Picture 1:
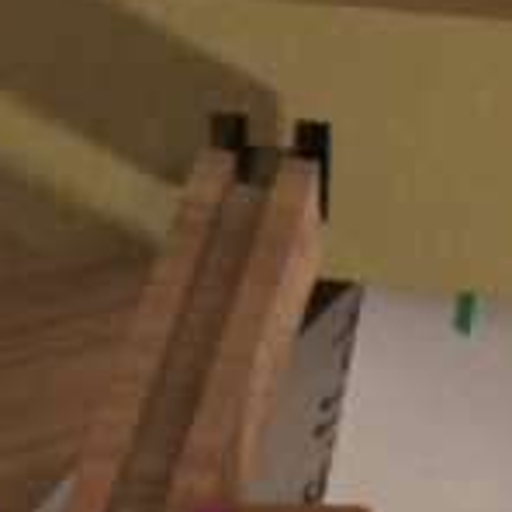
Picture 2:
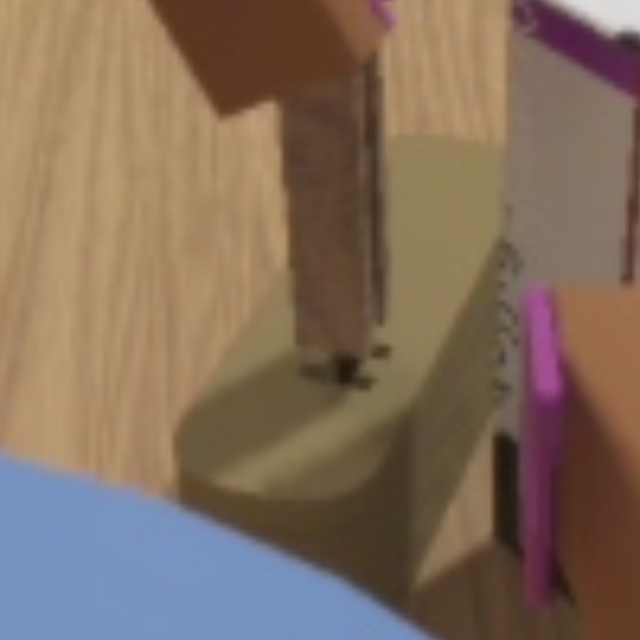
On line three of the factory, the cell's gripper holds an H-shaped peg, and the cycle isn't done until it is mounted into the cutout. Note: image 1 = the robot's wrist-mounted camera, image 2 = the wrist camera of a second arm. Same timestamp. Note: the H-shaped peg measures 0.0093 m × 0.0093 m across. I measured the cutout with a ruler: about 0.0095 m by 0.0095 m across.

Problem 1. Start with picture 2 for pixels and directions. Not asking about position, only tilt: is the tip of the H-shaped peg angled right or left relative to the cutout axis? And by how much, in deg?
right, 1°
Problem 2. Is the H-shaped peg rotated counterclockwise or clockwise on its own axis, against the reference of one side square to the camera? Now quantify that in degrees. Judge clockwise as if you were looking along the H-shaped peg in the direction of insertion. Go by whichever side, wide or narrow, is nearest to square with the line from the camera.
Can't tell exactly from this view: probably between 30° clockwise and 4° counterclockwise. A closer look or another angle would help.
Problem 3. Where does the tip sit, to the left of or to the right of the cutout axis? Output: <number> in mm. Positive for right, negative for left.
0.0
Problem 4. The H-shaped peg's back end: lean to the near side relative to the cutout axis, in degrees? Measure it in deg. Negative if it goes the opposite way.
+3
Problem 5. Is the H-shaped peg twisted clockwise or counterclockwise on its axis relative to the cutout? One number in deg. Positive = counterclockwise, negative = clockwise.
+1
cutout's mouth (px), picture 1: (269, 167)
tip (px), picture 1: (260, 204)
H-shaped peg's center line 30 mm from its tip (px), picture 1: (172, 461)
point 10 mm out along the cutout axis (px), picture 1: (250, 245)
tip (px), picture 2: (344, 330)
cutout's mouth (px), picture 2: (345, 361)
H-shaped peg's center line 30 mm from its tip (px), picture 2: (332, 125)
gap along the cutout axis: 4.8 mm
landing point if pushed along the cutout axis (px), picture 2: (345, 361)
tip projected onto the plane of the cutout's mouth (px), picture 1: (269, 167)
